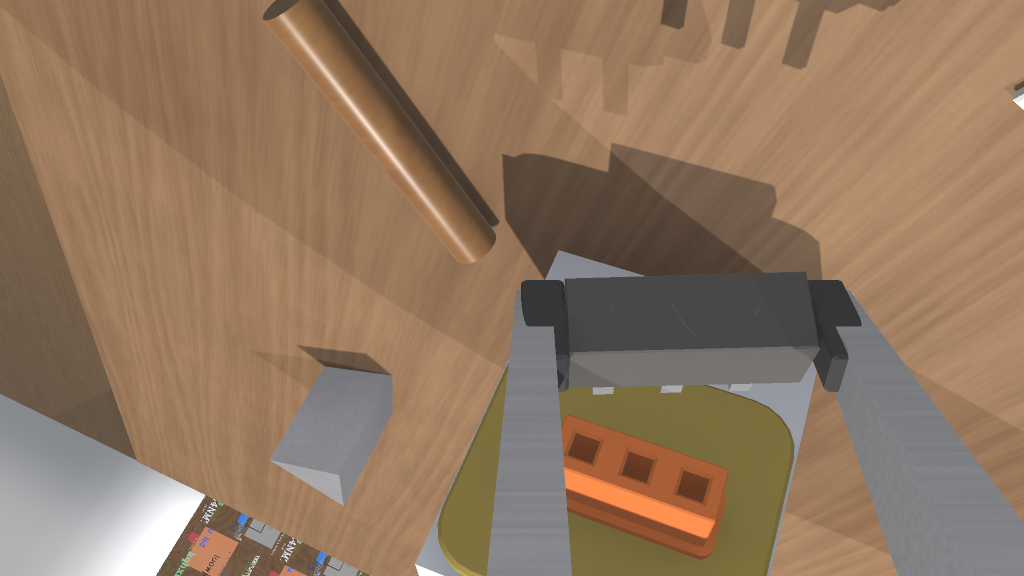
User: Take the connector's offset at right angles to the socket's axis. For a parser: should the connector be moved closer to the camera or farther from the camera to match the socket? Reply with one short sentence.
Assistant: It should be moved closer to the camera.
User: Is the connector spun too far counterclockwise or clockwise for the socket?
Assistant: Counterclockwise
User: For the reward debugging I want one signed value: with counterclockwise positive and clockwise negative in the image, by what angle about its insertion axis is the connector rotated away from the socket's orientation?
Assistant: 22°
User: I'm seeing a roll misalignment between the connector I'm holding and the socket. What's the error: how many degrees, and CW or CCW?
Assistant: 22° CCW
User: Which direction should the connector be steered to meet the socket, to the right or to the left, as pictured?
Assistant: It should be steered to the left.
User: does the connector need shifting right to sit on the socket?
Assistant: no
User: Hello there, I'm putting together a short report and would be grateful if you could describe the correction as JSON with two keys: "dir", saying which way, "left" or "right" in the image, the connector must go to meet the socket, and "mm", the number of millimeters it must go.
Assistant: {"dir": "left", "mm": 2.1}
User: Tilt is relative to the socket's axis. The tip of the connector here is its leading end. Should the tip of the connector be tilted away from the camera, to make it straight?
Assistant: No
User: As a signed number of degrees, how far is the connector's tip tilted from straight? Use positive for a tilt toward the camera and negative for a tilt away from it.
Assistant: -6°
